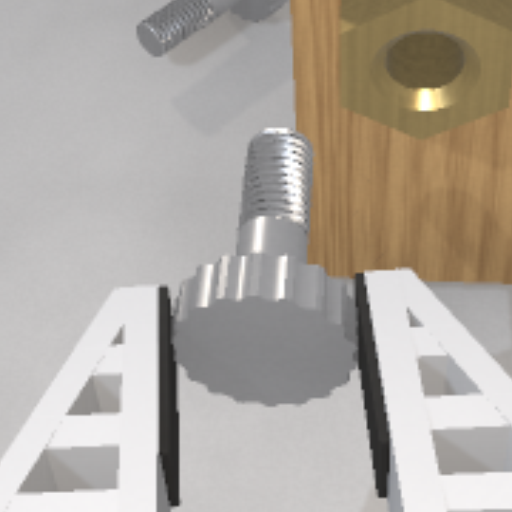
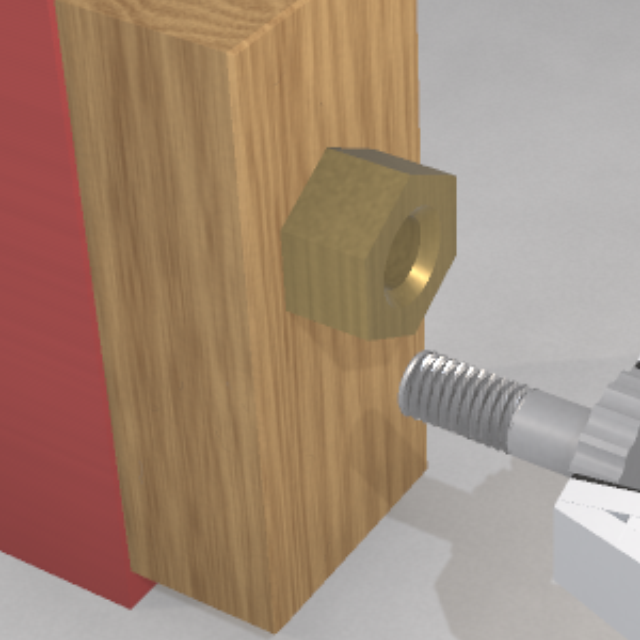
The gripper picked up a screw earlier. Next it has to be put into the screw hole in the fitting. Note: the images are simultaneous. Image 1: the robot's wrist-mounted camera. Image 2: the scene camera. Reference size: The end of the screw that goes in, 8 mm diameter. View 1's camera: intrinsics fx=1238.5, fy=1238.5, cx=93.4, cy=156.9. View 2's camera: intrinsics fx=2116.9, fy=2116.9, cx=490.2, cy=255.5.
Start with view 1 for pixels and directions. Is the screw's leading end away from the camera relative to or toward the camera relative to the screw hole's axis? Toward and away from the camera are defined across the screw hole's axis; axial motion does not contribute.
Away
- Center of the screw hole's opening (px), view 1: [425, 71]
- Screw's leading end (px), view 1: [280, 149]
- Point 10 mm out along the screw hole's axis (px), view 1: [426, 129]
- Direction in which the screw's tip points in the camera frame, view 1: [0.17, -0.71, 0.68]
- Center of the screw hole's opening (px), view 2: [412, 257]
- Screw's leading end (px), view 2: [415, 381]
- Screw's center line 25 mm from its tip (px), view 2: [614, 455]
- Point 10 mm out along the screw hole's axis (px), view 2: [486, 282]
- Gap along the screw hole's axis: 11 mm
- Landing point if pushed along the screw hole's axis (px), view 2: [336, 352]
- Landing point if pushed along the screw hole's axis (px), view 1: [286, 89]
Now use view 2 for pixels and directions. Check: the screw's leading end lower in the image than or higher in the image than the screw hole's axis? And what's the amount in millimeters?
Lower, 13 mm
